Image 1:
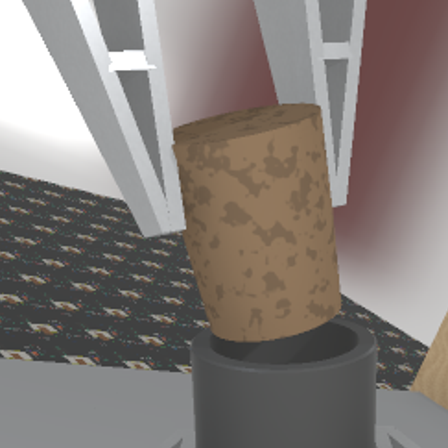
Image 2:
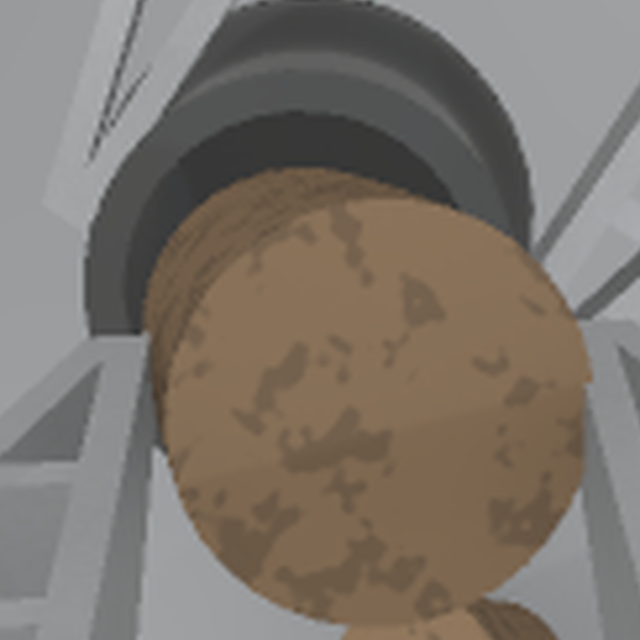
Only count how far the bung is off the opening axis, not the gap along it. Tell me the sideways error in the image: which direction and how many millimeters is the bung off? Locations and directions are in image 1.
Left, 1.3 mm
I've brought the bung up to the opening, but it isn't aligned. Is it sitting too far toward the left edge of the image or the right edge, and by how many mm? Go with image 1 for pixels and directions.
The left edge, 1.3 mm
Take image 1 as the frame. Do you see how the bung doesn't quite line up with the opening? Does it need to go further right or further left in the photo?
It needs to go further right.
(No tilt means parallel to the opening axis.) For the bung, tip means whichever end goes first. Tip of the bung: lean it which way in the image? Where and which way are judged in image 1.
Left
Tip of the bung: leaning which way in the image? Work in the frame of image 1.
Right
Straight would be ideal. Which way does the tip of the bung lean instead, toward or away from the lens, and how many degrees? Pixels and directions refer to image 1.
Away from the lens, 4°
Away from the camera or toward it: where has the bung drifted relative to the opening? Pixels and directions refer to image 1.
Away from it
